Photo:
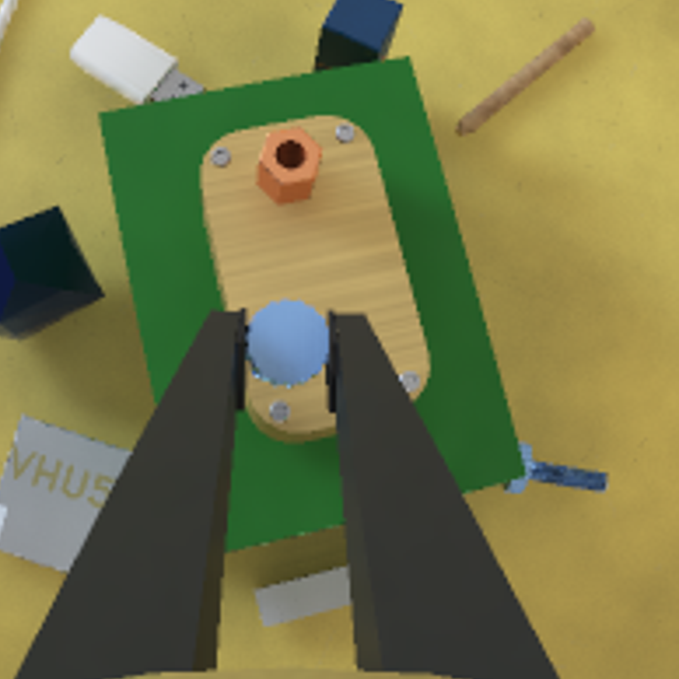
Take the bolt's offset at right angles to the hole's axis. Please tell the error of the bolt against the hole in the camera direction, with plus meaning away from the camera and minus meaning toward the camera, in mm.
-45 mm
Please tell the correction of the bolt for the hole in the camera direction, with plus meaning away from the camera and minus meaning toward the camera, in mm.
+45 mm
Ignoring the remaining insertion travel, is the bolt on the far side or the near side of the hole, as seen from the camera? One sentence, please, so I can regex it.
It is on the near side.
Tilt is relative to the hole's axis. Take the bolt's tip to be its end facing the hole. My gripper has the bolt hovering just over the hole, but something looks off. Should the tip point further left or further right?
Further right.
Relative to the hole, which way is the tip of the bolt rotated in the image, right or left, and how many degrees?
Left, 6.1 degrees
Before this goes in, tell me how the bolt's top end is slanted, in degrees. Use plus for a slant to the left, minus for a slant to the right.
-6.1°
